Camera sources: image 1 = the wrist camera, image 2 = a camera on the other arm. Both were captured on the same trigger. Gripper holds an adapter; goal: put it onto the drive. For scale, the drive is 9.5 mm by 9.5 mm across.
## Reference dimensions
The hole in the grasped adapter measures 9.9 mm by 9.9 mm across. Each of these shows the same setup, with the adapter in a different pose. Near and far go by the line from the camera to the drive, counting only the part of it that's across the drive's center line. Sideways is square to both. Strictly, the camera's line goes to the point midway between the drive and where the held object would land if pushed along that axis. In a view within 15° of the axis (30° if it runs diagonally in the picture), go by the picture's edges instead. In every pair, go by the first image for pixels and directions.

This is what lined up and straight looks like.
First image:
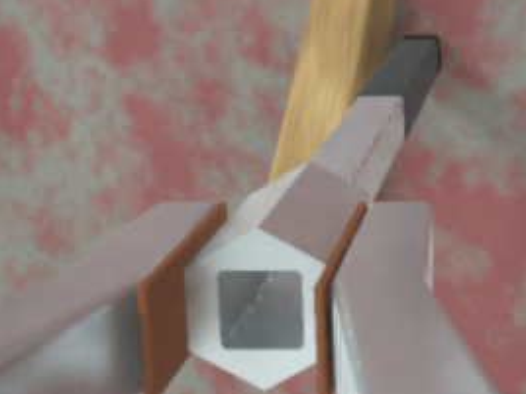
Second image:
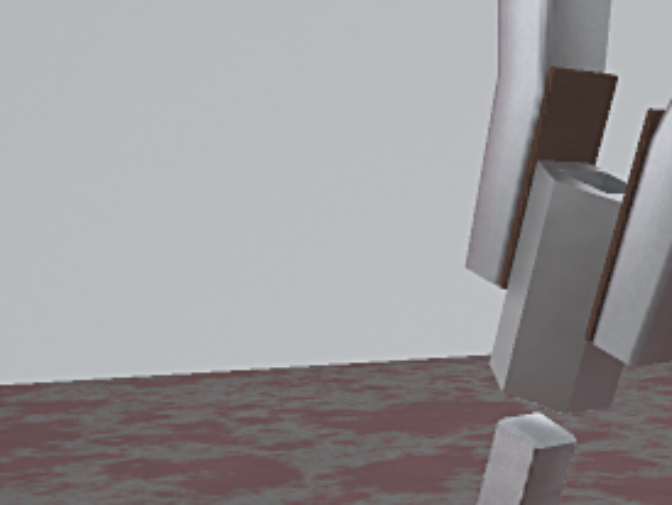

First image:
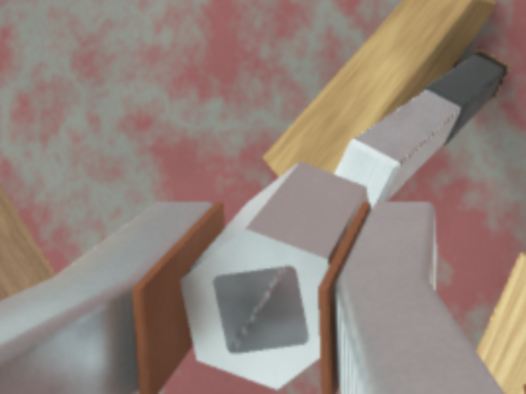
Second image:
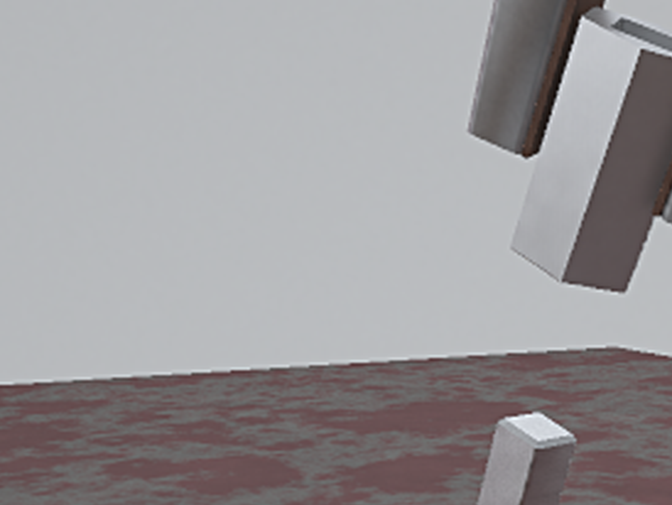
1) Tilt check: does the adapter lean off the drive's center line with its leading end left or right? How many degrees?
Left, 5°
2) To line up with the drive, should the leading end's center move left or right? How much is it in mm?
Right, 0.9 mm
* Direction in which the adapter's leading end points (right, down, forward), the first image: [0.00, -0.19, 0.98]

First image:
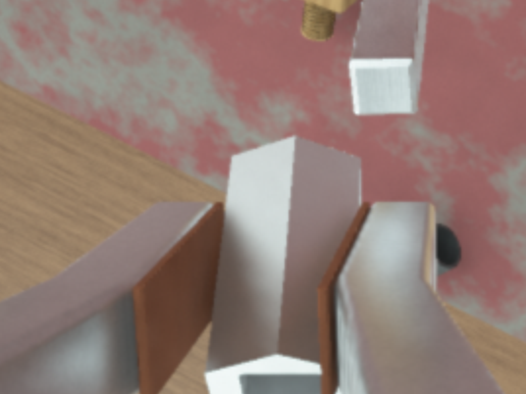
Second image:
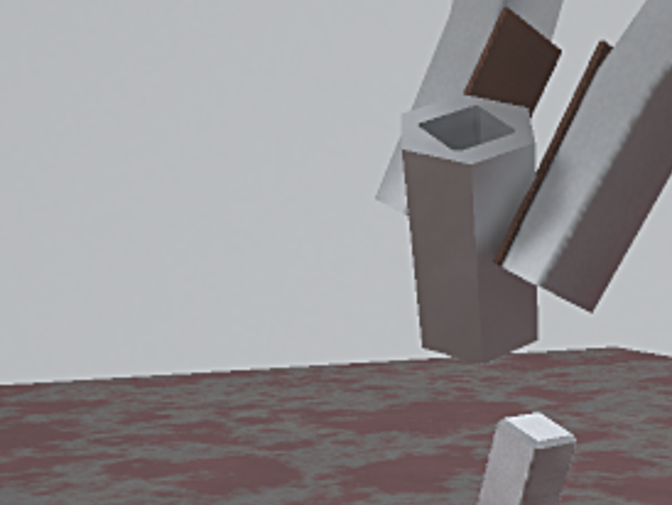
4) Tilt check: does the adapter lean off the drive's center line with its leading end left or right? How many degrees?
Left, 7°
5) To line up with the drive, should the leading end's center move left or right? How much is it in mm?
Right, 9.4 mm
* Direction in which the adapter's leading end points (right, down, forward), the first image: [-0.06, -0.79, 0.61]

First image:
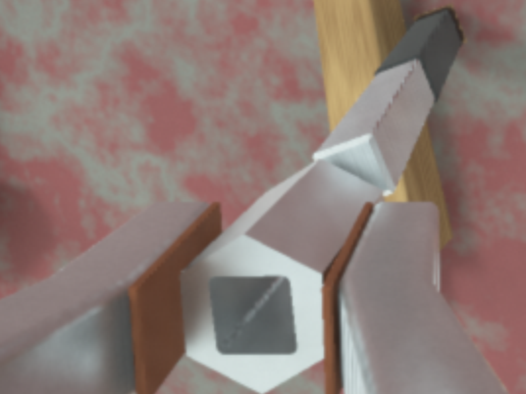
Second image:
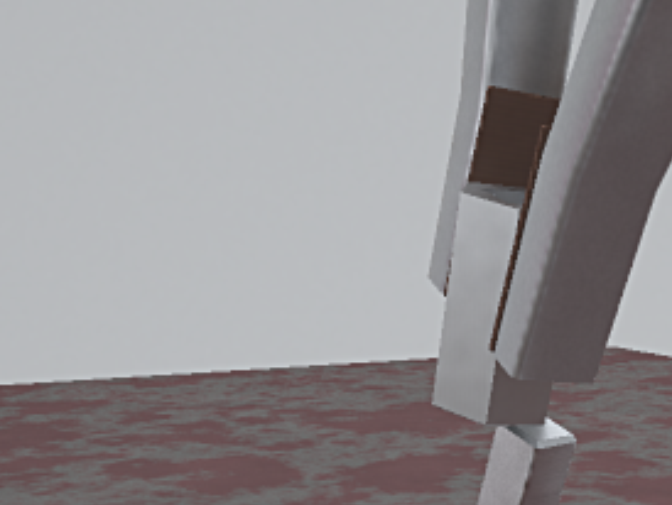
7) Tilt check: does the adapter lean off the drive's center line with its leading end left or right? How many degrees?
Right, 4°
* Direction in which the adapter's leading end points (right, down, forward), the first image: [0.10, -0.22, 0.97]
